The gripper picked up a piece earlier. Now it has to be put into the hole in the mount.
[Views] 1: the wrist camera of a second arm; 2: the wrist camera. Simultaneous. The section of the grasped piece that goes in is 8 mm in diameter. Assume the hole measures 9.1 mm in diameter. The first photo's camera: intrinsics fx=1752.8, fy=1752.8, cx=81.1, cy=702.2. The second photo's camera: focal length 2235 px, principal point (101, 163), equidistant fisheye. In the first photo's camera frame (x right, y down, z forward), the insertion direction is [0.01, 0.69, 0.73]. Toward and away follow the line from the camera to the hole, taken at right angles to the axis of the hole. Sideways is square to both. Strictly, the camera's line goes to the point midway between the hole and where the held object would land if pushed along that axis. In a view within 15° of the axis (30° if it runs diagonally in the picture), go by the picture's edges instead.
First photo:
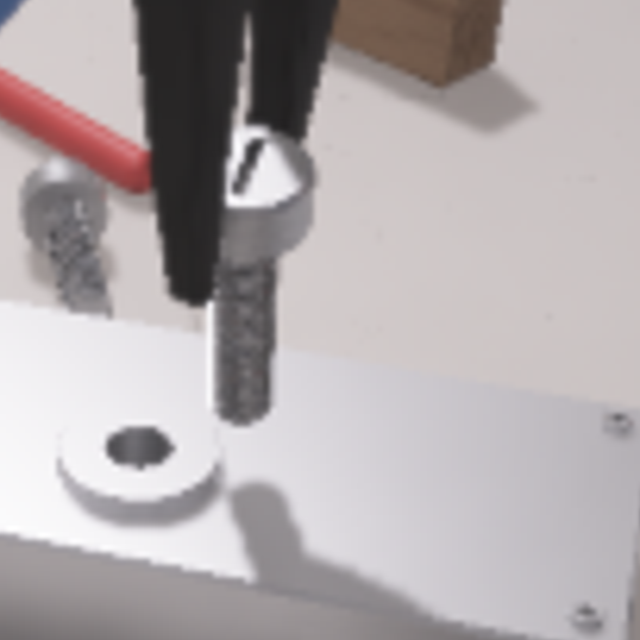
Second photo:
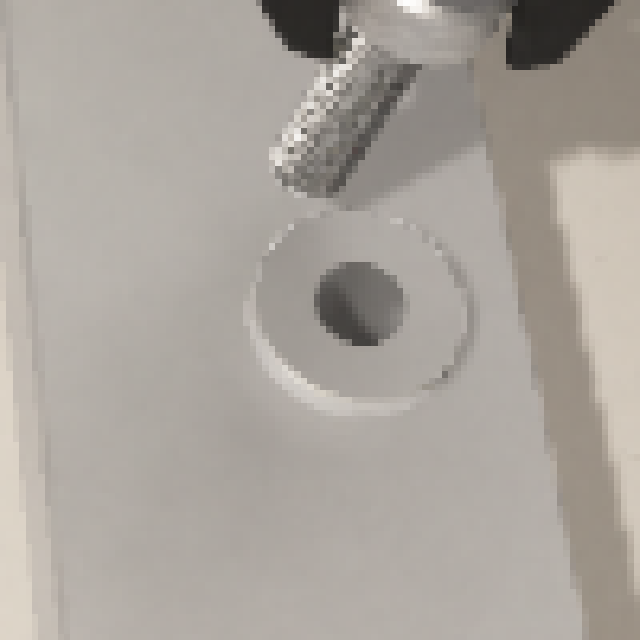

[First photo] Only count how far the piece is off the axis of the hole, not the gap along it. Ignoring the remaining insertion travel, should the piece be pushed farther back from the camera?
No.
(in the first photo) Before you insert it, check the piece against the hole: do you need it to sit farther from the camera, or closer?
Closer
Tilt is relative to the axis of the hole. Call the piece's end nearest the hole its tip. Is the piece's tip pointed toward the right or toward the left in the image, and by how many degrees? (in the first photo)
Toward the right, 2°
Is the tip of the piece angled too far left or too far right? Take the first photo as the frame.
Too far right
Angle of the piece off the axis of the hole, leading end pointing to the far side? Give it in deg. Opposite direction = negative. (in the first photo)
8
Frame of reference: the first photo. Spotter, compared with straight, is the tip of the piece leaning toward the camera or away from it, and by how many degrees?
Away from the camera, 8°
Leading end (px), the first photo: (241, 405)
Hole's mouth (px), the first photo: (139, 447)
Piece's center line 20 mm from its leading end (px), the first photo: (244, 285)
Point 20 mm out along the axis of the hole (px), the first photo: (141, 317)
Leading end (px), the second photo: (308, 166)
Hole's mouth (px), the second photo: (360, 303)
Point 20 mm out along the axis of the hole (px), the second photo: (403, 202)
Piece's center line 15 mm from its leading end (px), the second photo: (359, 84)
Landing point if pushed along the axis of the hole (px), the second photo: (298, 196)
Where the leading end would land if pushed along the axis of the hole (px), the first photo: (238, 442)
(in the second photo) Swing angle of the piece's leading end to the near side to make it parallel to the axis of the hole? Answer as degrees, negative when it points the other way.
-4
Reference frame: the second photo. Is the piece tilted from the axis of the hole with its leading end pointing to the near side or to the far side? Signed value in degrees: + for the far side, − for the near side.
-4
